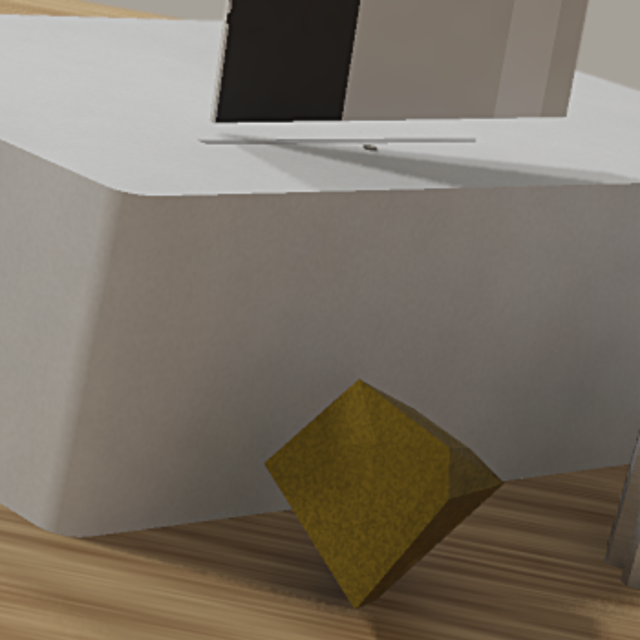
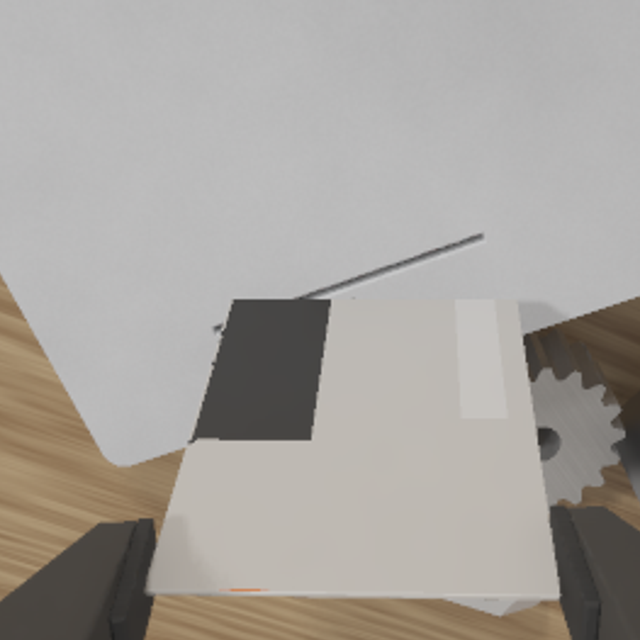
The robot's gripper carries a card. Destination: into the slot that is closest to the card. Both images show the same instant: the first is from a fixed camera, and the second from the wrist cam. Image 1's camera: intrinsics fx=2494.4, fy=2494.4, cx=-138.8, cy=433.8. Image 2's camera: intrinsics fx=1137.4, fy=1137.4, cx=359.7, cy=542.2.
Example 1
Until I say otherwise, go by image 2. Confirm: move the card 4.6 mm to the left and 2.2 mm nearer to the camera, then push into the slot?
No. Tilt the card's back end 5.8° to the right, pivoting on its tip. Roll it 17.9° anticlockwise, as seen from its back end. Then make that move, and push it straight in.
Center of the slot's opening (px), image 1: [349, 141]
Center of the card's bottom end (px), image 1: [391, 119]
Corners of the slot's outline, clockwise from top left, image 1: [207, 141], [471, 138], [478, 141], [214, 143]
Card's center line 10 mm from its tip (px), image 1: [403, 47]
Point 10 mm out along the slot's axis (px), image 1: [365, 69]
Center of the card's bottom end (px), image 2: [373, 300]
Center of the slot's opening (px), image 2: [346, 285]
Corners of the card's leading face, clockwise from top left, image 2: [238, 298], [509, 298], [509, 303], [238, 302]
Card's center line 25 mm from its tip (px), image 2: [368, 365]
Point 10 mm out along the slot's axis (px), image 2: [349, 307]
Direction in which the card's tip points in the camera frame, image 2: [0.04, -0.61, 0.79]
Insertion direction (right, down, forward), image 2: [-0.05, -0.58, 0.81]
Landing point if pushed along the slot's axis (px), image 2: [371, 292]
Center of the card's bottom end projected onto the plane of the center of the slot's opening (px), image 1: [385, 147]
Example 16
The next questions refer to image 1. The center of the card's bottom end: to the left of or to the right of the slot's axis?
Right
